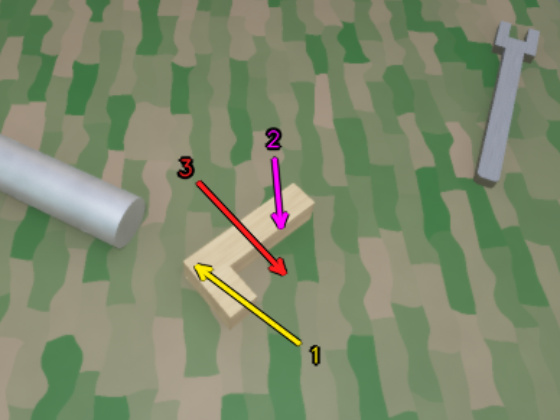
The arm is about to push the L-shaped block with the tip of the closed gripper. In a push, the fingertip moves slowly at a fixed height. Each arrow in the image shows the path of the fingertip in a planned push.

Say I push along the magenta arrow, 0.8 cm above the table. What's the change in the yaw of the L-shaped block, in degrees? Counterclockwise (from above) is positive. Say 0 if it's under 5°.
-20
